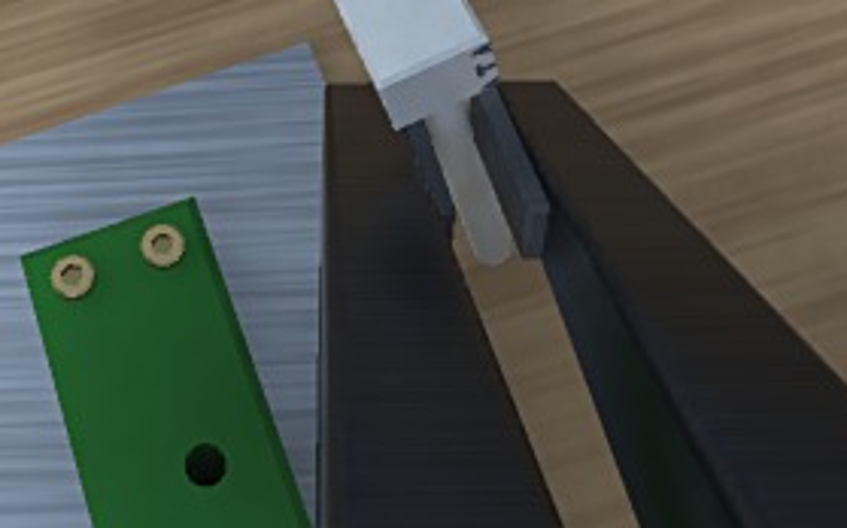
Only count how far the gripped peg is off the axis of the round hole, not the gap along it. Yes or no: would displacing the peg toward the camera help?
Yes
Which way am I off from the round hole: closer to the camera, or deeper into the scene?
Deeper into the scene.
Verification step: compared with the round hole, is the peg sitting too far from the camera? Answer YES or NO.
YES
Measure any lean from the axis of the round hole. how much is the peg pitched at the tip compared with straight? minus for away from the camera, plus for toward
-2°
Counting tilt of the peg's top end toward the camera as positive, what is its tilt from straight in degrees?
2°
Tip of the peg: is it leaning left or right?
Right.
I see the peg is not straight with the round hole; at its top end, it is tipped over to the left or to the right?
It is tipped to the left.
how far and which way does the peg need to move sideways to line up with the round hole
31.6 mm left
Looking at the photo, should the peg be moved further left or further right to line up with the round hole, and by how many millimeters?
Further left, 31.6 mm
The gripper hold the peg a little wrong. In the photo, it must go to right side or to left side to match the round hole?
Left side
